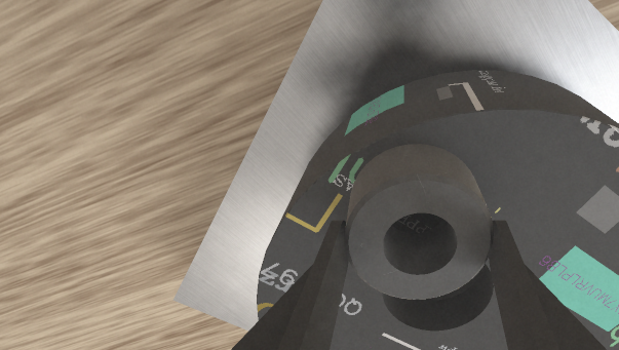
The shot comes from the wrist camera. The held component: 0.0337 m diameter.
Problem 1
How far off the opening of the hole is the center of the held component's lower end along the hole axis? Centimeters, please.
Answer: 0.07 cm
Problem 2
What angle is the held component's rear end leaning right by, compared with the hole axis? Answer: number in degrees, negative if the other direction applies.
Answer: +2
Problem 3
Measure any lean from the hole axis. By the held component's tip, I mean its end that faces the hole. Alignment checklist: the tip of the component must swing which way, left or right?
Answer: right
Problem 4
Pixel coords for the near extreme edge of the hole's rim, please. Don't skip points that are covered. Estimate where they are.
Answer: [434, 245]
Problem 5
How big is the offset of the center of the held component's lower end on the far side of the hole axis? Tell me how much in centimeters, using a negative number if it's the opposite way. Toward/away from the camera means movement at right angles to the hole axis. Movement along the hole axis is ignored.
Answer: -3.02
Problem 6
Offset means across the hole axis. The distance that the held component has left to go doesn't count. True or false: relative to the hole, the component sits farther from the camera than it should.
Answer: False
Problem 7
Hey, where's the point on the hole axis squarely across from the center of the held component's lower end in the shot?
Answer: [438, 292]
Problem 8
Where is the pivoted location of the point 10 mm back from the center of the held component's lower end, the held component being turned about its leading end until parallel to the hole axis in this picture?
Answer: [416, 226]
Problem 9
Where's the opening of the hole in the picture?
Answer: [437, 291]
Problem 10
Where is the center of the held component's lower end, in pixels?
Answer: [415, 206]
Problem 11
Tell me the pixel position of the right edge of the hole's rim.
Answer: [493, 286]
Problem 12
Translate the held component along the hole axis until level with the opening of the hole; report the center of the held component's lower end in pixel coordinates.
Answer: [415, 205]
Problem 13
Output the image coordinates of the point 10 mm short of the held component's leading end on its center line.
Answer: [417, 226]
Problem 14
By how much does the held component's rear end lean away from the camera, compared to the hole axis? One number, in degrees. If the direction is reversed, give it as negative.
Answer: 0
